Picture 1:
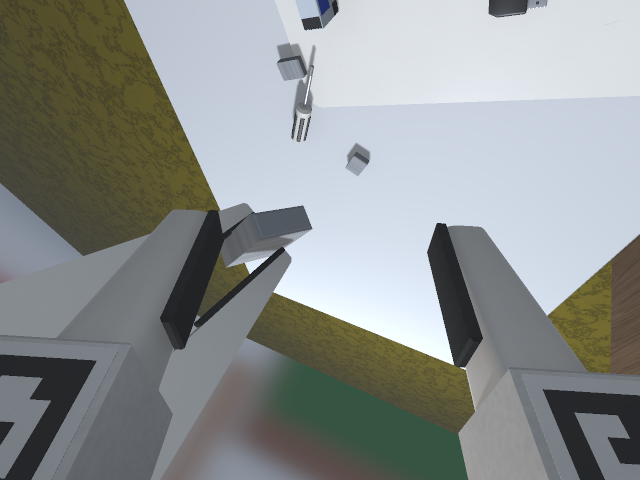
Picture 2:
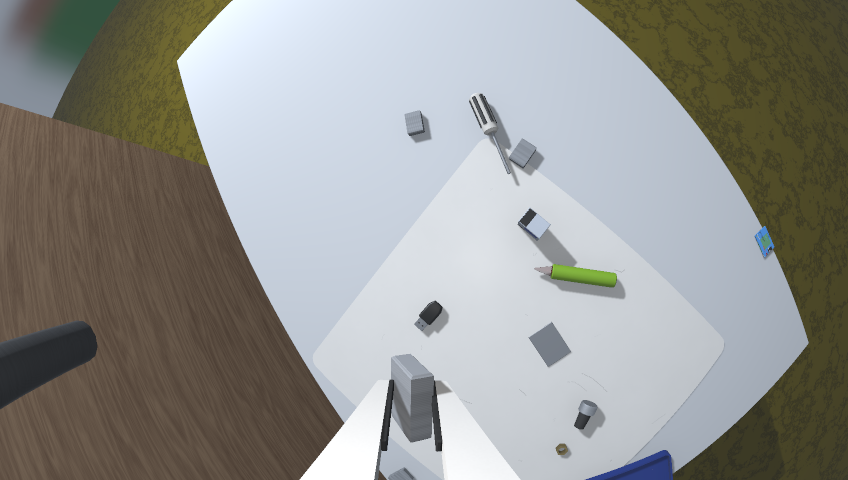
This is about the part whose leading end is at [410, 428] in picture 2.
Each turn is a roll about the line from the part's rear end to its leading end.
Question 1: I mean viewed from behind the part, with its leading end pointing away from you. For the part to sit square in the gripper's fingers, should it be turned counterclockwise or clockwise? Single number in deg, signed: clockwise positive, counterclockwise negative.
23
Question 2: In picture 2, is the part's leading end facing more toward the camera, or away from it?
Away
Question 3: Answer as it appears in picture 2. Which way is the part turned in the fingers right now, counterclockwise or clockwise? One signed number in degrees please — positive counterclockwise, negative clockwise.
23
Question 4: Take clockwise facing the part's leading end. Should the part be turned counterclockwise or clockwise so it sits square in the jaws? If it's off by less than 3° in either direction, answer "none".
Counterclockwise
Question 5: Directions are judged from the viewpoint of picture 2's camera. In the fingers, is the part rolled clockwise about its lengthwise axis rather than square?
No
